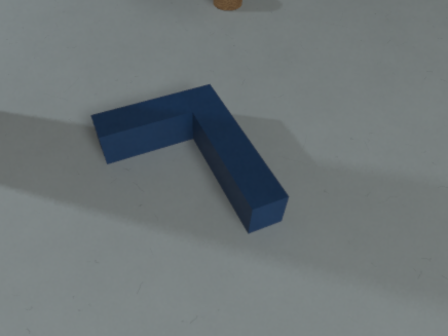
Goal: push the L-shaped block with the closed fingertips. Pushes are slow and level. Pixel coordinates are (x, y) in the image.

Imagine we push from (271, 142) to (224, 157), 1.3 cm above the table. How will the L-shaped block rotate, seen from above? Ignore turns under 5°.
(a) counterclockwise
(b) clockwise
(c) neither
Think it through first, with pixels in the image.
In the image, it goes mostly left.
The center of mass is at (195, 142).
The push's line passes below the center of mass.
Pushing left, below the center of mass, turns it clockwise.
Answer: b
